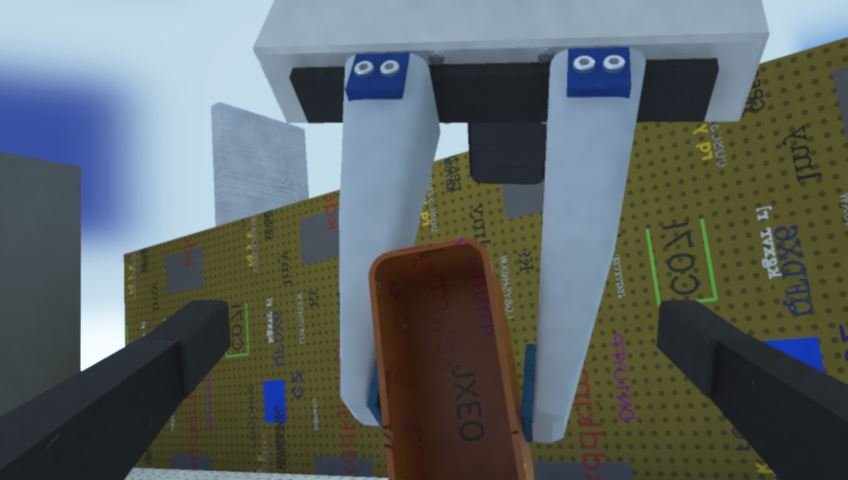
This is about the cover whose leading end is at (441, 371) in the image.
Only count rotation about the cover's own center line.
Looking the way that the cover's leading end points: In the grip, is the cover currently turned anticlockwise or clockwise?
clockwise
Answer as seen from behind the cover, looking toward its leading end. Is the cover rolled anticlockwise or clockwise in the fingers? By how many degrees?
13° clockwise
